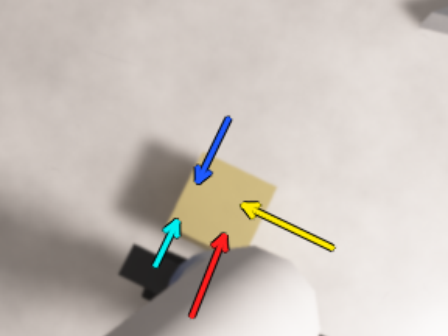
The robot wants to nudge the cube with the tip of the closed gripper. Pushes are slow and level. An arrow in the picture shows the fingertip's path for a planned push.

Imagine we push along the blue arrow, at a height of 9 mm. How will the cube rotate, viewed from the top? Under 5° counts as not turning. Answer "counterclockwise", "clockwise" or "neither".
counterclockwise
